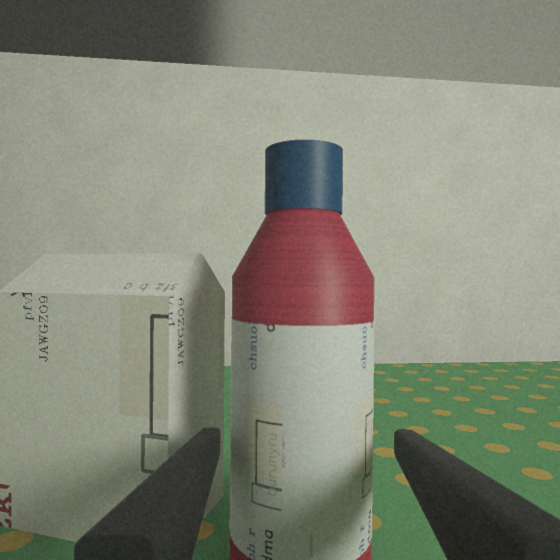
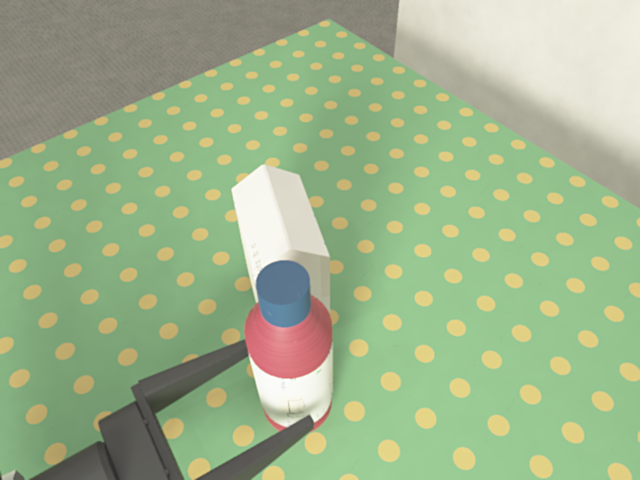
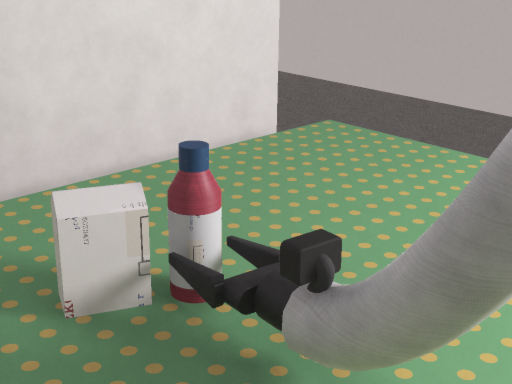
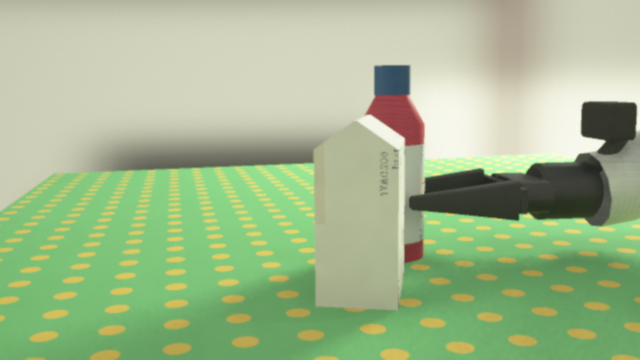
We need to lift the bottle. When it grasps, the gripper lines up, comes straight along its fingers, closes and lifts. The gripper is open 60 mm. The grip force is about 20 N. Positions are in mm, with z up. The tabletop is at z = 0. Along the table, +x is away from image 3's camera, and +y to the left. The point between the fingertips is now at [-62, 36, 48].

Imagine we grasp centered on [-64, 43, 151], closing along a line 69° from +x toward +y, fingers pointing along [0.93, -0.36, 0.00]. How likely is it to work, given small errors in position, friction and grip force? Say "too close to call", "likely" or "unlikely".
too close to call
